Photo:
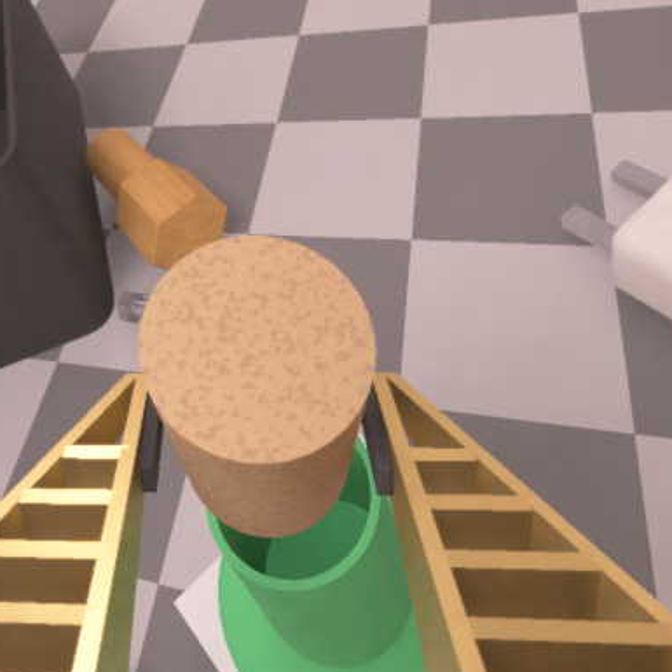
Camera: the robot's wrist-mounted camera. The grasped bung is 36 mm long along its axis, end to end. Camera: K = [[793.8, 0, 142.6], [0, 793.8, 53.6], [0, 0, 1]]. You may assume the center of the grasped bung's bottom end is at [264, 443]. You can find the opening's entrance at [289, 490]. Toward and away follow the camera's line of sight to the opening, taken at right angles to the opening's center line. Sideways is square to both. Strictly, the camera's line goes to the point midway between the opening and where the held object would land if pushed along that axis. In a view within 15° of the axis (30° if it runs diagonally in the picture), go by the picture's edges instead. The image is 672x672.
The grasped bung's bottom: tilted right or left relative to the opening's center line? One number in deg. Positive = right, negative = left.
-8
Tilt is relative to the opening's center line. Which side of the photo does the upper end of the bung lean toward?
The right.
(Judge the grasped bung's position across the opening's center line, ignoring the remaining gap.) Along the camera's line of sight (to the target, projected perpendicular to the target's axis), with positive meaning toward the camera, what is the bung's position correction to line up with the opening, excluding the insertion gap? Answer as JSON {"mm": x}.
{"mm": -2.4}
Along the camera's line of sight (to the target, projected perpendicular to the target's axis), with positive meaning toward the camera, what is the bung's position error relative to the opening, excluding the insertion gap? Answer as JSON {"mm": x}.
{"mm": 2.4}
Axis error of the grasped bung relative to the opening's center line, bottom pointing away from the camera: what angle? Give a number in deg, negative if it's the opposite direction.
12
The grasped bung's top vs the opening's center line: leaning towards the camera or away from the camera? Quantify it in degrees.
12 degrees towards
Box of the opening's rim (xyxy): [213, 413, 370, 579]
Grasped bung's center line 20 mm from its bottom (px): [259, 391]
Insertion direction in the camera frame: [0.34, 0.76, 0.56]
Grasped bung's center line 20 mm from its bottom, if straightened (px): [228, 374]
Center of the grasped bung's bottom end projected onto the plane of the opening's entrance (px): [295, 503]
